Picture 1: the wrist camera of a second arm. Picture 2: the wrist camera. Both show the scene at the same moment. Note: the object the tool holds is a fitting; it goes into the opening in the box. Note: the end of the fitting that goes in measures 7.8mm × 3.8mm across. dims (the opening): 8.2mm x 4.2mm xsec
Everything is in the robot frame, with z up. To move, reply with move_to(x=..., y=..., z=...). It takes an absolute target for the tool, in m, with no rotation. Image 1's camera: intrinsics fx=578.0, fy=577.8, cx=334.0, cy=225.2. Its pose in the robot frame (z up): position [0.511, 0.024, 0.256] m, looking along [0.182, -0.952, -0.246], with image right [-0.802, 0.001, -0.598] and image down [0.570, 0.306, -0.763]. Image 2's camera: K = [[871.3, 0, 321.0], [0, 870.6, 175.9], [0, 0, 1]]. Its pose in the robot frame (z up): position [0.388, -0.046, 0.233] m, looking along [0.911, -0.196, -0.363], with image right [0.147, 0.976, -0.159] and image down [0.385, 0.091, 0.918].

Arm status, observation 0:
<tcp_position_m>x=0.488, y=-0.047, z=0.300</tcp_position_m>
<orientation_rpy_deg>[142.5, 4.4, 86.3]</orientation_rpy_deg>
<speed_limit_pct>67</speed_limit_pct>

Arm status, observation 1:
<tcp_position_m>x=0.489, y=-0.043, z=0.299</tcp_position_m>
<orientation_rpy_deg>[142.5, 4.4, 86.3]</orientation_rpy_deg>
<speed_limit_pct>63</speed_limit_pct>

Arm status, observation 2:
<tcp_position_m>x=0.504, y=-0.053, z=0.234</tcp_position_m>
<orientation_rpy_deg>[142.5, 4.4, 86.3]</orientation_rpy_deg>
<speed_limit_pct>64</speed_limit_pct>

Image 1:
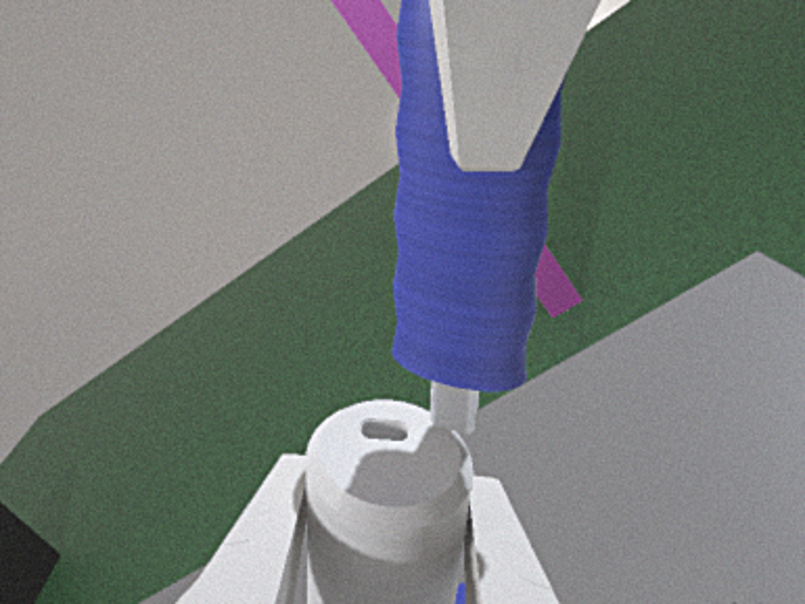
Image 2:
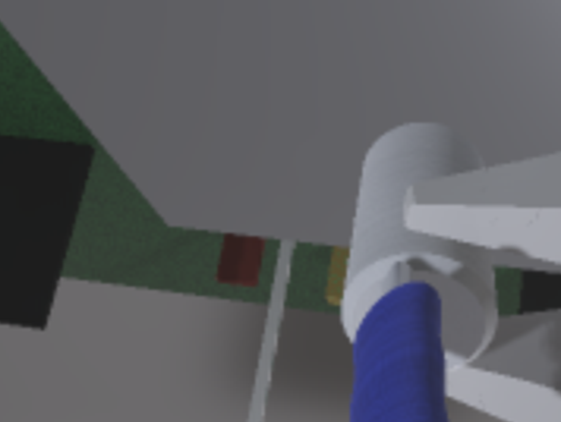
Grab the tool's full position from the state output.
x=0.504, y=-0.053, z=0.234
